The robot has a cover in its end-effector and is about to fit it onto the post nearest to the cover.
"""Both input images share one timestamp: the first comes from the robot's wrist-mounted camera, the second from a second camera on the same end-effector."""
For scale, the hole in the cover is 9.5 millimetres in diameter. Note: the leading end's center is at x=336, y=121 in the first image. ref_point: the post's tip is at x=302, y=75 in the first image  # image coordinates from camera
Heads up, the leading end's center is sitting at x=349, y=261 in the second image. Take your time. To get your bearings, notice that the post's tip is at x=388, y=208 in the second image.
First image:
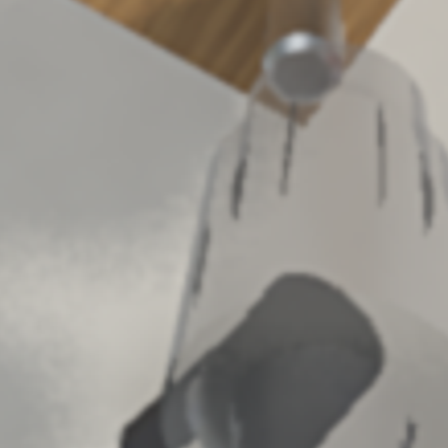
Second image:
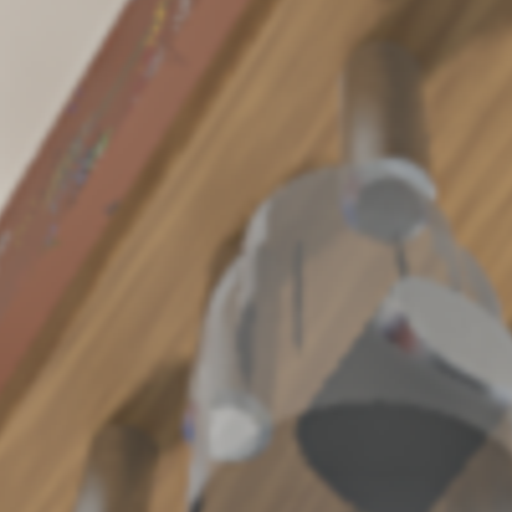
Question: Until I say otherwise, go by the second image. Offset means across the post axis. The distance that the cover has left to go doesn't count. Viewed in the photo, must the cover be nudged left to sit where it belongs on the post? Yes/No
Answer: No
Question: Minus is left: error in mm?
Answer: -3.6 mm
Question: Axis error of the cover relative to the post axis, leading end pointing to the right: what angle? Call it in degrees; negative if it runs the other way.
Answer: -1.6
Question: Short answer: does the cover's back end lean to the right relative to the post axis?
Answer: Yes
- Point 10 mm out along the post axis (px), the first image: x=300, y=123
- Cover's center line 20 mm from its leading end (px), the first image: x=330, y=243
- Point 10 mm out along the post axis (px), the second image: x=391, y=259
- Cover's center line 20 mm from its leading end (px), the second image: x=357, y=384
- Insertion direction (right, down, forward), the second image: [-0.02, -0.44, 0.90]
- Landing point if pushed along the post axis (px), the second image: x=349, y=210
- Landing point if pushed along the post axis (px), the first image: x=335, y=73
